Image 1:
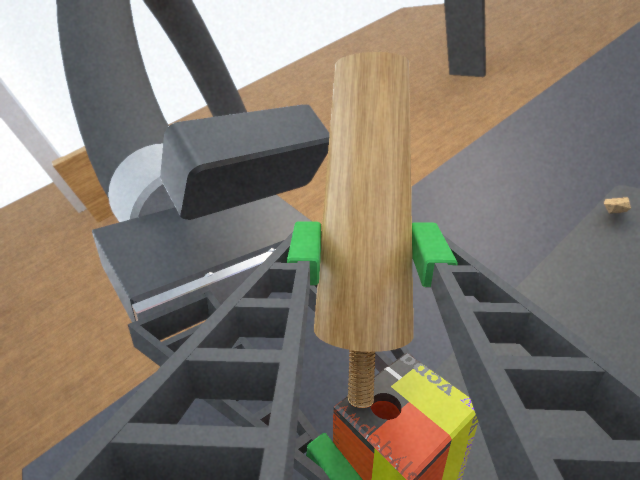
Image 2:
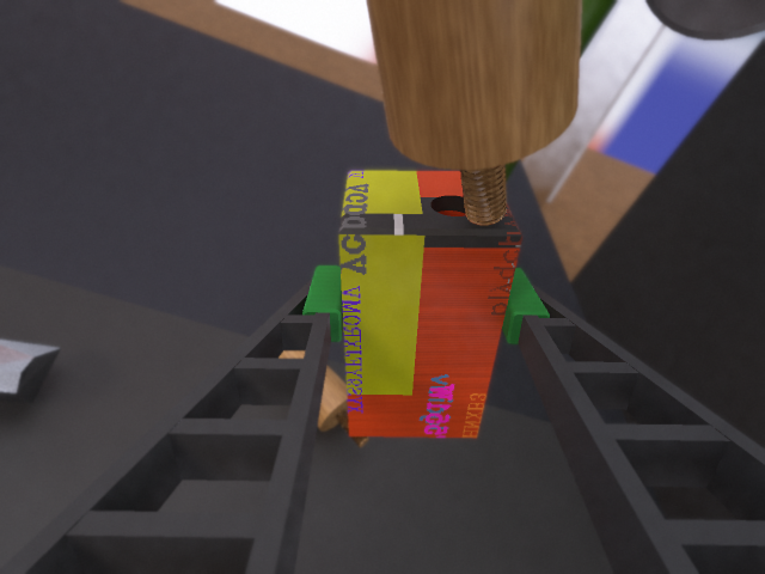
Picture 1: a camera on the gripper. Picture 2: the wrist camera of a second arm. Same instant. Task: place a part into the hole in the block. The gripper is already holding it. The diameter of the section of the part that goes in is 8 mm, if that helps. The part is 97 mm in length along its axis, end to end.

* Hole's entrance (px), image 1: (385, 405)
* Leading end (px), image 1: (360, 401)
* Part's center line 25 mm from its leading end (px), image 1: (363, 321)
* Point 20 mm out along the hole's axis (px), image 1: (391, 357)
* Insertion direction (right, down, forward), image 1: [0.01, 0.88, 0.47]
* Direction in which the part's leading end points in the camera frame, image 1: [-0.01, 0.99, 0.13]
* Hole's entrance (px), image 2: (453, 205)
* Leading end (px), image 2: (485, 211)
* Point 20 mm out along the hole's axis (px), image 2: (465, 105)
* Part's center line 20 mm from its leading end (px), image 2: (479, 122)
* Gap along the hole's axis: 1.4 mm
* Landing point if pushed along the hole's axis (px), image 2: (484, 218)
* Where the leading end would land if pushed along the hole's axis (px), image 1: (360, 404)

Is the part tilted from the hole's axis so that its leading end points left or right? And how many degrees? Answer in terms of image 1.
2.7° right

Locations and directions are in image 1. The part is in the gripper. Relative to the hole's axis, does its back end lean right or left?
Left

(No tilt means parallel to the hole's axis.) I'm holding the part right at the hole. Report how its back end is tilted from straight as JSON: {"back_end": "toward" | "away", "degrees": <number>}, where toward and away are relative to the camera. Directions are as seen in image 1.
{"back_end": "away", "degrees": 20.1}

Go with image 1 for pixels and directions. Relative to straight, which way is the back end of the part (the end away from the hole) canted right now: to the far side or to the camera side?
Far side

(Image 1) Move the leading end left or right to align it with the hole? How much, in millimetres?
7.6 mm right

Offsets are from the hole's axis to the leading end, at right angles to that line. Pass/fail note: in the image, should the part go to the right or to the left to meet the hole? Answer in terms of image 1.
To the right

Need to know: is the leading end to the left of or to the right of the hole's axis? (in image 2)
Right

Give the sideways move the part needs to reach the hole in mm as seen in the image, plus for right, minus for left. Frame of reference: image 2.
-6.5 mm

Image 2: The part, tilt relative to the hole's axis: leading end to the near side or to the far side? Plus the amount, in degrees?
17.5° to the far side

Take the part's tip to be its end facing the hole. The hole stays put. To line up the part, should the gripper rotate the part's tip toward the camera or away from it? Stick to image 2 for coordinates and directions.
Rotate the tip 17.5° toward the camera.
